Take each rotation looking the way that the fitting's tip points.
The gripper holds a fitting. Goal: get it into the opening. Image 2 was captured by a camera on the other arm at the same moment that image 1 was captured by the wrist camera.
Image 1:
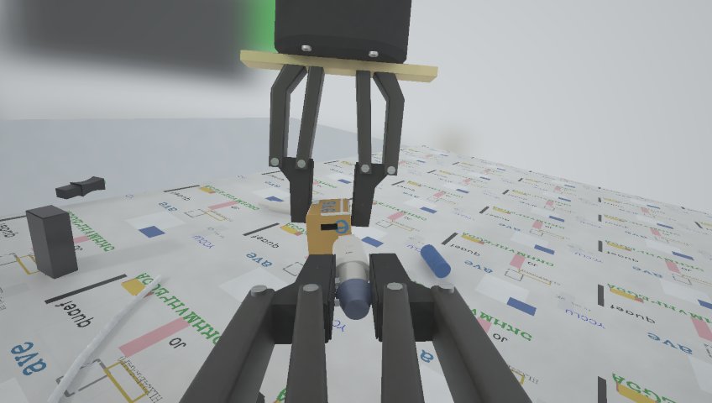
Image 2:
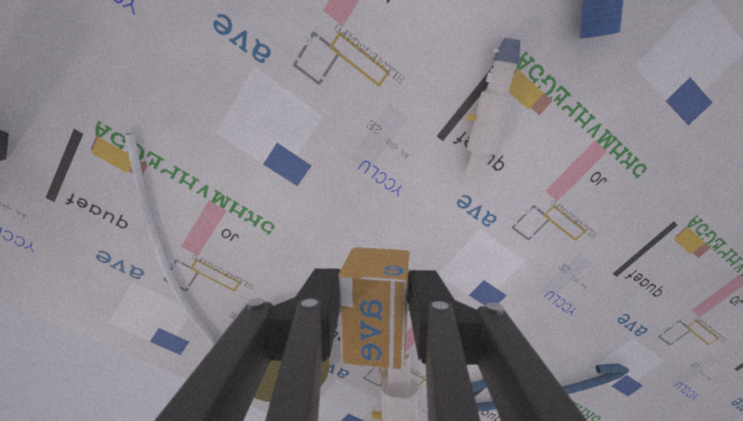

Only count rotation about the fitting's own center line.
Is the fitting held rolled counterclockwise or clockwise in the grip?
Counterclockwise
